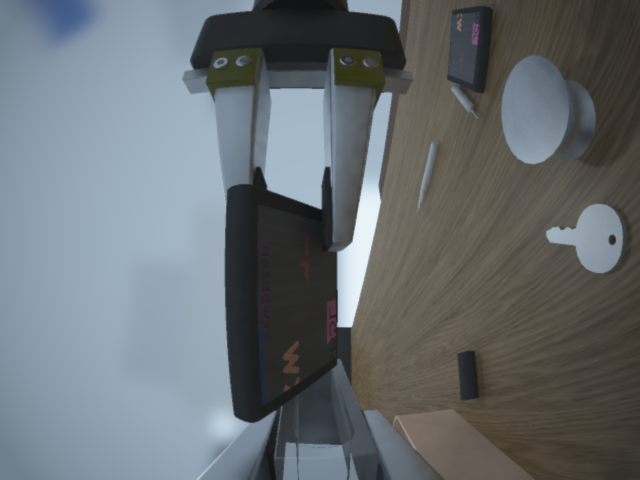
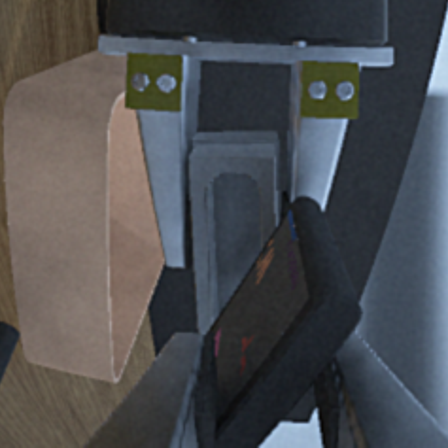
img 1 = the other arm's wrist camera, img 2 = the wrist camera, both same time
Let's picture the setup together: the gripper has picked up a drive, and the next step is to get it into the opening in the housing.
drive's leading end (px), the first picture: [295, 387]
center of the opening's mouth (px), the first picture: [318, 393]
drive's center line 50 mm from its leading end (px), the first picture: [293, 243]
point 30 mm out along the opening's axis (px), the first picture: [318, 311]
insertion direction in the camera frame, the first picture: [0.00, 1.00, -0.08]
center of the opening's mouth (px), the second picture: [235, 272]
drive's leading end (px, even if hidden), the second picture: [262, 275]
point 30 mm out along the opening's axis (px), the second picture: [230, 320]
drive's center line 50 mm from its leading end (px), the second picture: [264, 371]
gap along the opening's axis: 2.6 mm
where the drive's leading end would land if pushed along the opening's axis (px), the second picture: [262, 271]
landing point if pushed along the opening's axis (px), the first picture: [295, 393]
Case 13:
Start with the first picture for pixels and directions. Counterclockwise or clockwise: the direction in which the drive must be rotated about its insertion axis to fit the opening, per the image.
counterclockwise
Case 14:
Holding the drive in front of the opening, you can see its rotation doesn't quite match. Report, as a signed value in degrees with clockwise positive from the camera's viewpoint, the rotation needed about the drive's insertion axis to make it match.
-30.9 degrees
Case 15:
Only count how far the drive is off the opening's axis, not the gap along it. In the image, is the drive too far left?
Yes
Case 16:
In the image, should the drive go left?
No
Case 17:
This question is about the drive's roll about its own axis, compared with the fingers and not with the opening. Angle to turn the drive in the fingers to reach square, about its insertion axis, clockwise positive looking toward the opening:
-30.9°
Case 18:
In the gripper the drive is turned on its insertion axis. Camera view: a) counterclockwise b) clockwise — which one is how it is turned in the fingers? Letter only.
b
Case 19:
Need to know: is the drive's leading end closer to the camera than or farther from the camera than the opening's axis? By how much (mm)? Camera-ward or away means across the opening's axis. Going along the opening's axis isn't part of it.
0.0 mm
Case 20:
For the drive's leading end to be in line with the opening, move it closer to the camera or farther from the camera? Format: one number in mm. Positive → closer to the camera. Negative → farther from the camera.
0.0
